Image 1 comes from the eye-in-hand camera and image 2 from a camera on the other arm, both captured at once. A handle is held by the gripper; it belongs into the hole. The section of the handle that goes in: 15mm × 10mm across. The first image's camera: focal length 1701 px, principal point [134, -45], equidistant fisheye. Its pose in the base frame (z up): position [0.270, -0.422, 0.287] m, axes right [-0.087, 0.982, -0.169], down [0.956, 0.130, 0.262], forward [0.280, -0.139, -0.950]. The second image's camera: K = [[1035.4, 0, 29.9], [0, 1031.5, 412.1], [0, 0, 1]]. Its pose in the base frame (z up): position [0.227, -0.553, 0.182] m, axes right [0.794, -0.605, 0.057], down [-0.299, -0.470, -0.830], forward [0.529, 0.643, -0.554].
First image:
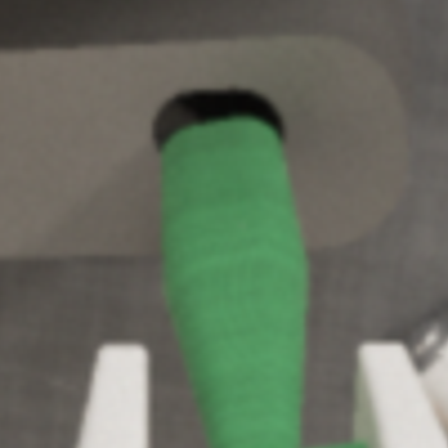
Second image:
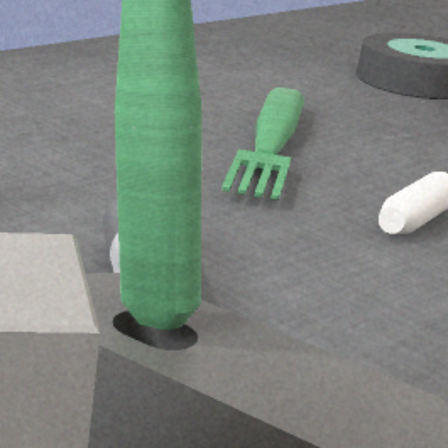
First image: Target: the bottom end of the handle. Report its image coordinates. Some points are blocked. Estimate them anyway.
[220, 149]

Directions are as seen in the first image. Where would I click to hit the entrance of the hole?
[218, 132]

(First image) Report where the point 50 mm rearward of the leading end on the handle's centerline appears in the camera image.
[241, 331]

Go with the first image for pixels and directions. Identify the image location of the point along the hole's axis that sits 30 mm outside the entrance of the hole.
[183, 233]

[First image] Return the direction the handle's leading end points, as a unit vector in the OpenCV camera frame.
[0.01, -0.24, 0.97]

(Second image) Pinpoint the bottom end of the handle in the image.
[160, 321]

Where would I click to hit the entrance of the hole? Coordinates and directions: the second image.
[154, 329]

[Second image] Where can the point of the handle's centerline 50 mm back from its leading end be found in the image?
[156, 33]

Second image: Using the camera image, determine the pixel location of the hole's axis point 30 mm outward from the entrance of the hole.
[177, 171]

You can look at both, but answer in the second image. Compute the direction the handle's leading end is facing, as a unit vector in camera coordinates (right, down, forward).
[0.07, 0.88, 0.46]

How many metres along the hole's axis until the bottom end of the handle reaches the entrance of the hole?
0.0009 m

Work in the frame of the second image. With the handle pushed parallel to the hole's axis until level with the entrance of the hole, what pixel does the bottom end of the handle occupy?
[160, 325]

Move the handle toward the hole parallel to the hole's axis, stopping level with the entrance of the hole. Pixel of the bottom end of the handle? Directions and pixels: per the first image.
[220, 146]

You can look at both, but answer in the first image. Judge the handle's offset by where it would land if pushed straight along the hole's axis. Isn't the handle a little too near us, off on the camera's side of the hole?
No

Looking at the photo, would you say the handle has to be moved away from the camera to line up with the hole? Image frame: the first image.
No

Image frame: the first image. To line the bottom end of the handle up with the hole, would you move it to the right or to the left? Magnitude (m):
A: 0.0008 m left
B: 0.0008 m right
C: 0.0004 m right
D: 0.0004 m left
A

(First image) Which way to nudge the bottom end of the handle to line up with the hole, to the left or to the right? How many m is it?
left, 0.0008 m

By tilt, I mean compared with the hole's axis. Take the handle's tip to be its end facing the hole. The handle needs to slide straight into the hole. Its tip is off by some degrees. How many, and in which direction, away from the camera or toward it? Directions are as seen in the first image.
4 degrees, away from the camera.

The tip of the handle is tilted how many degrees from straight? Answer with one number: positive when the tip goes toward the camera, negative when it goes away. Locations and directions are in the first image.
-4°
